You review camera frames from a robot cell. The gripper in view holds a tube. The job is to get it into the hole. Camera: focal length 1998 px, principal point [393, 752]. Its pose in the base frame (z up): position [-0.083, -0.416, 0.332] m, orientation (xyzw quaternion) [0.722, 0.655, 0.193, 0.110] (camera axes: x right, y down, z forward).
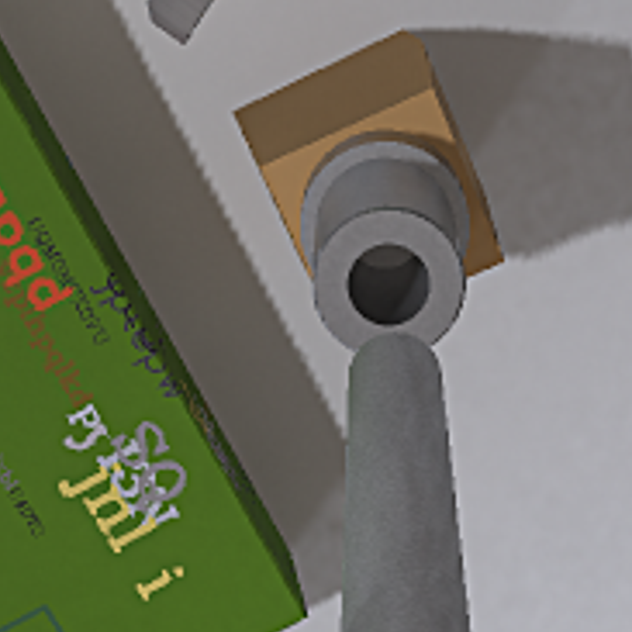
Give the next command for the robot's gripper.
It's lined up and straight, so slide it straight in.
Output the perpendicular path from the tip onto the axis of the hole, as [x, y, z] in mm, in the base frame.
[-0.1, 0.0, 0.0]
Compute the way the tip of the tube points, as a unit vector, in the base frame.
[-0.04, 0.13, -0.99]
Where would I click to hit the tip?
[395, 378]
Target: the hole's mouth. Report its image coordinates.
[388, 285]
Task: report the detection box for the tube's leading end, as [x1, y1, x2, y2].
[348, 332, 441, 423]
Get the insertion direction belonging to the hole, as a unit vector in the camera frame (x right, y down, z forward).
[-0.02, -0.46, 0.89]
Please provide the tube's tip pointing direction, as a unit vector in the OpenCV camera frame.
[-0.01, -0.46, 0.89]
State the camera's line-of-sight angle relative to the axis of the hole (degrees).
14°
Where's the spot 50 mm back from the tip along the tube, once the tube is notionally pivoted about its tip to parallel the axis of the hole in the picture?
[407, 565]
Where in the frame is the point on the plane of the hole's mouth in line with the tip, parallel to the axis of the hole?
[388, 285]
